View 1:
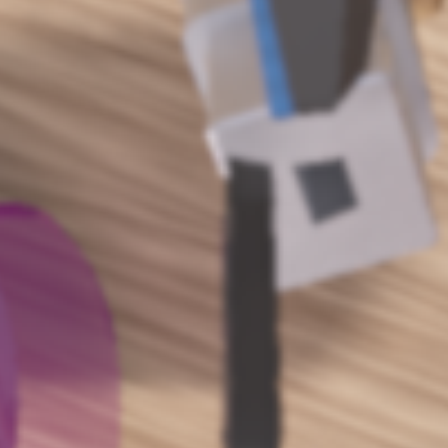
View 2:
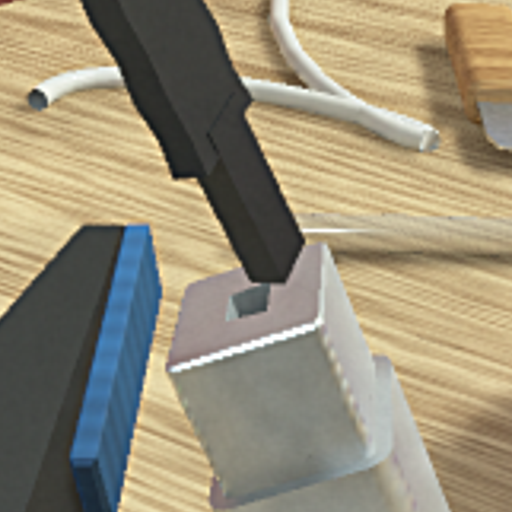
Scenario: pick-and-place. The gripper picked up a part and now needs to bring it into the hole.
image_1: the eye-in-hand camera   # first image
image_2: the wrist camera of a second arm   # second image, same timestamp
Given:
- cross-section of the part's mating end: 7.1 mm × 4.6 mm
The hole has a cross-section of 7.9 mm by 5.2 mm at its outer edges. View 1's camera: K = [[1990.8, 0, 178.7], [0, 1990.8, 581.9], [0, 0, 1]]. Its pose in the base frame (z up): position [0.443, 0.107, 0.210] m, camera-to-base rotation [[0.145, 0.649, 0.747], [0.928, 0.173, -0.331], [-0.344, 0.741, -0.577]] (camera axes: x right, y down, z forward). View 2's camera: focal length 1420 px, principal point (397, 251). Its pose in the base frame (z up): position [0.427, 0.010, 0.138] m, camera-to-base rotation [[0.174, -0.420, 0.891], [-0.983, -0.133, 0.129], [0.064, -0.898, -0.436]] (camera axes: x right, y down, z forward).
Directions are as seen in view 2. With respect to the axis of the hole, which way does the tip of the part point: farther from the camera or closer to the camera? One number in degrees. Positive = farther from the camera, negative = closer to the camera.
10
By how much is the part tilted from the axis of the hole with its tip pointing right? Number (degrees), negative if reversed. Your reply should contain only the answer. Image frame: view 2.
3
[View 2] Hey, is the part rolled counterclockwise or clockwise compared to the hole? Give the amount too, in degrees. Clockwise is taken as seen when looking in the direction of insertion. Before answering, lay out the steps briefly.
Across its tip, its midline runs from (259, 266) to (296, 263)
Matched to the hole, that would run from (258, 271) to (297, 258)
So it's rolled about 21° clockwise
Answer: Clockwise, 21°
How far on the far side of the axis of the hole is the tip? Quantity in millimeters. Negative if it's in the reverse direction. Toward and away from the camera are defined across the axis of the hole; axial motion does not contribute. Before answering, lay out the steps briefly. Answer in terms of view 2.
View 2: tip at (277, 265), hole at (248, 301)
View 1: tip at (248, 189), hole at (326, 189)
Let g be the gap along the axis, d the offset away from view 2's camera, and s the offset to the right in view 2
s ≈ 4.7 mm
In view 2 it looks 2.4 mm out along the axis: 0.91 g + 0.41 d - 0.01 s = 2.4
In view 1 it looks -1.1 mm out along the axis: 0.56 g + 0.76 d + 0.33 s = -1.1
Solving: g = 6.4 mm, d = -8.2 mm
Answer: -8.2
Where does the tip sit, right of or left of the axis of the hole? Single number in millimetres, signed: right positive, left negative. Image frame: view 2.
4.7
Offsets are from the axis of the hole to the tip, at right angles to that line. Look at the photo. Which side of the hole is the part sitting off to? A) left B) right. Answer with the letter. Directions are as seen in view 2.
B
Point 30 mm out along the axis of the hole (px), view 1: (350, 376)
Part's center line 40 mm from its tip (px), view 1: (249, 390)
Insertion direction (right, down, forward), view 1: [-0.02, -0.70, 0.71]
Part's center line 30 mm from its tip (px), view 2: (163, 36)
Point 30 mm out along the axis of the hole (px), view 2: (146, 69)
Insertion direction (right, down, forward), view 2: [0.32, 0.85, 0.42]
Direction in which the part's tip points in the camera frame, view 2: [0.33, 0.75, 0.57]
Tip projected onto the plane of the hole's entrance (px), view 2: (298, 313)
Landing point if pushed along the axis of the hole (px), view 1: (245, 153)
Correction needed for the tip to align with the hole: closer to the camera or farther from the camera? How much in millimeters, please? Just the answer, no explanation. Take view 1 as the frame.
Farther, 5.3 mm
